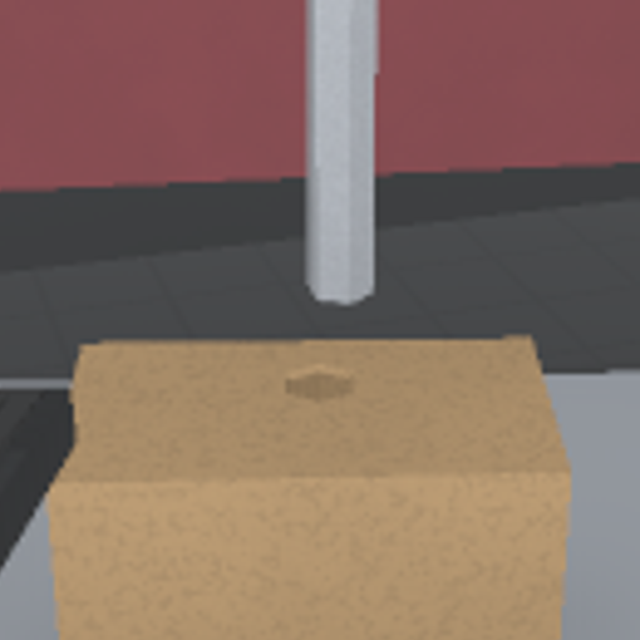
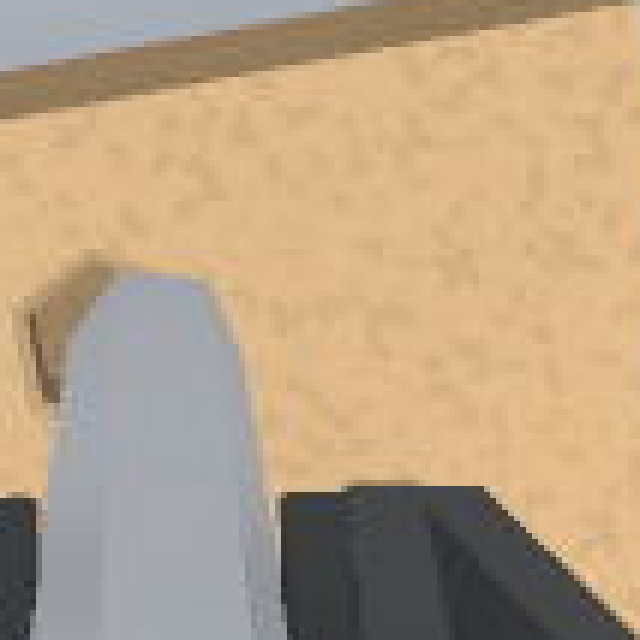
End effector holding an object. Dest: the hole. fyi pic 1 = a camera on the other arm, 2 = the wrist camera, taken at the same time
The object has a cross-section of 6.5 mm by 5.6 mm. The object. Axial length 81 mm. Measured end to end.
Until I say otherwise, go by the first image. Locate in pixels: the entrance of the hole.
x=320, y=382
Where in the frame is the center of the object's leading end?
x=340, y=293
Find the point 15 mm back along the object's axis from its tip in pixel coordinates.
x=341, y=149
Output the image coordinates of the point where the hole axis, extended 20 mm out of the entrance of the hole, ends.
x=319, y=196
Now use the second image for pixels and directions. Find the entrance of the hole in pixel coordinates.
x=107, y=347
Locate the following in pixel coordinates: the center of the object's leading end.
x=156, y=348
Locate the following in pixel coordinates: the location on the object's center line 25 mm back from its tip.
x=157, y=454
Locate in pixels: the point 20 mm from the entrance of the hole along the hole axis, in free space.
x=102, y=423
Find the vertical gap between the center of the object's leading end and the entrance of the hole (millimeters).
9.5
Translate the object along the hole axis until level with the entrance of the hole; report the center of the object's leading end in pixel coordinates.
x=155, y=316
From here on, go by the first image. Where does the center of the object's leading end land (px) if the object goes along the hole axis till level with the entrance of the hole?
x=340, y=378
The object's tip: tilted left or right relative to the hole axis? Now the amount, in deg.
0 degrees
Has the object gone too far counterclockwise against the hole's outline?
Yes
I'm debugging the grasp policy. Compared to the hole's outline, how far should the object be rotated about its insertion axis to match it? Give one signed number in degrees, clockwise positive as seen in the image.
13°
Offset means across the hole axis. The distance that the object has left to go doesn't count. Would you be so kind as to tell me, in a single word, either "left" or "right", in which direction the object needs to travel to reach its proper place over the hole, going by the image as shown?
left
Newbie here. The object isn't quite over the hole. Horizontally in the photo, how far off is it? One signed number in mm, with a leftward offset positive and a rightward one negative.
-2.0 mm
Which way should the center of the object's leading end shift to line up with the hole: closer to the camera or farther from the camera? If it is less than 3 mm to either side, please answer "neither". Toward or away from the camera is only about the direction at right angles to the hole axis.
neither
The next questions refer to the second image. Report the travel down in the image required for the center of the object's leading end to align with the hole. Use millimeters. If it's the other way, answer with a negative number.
+1.2
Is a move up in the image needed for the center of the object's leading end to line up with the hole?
No
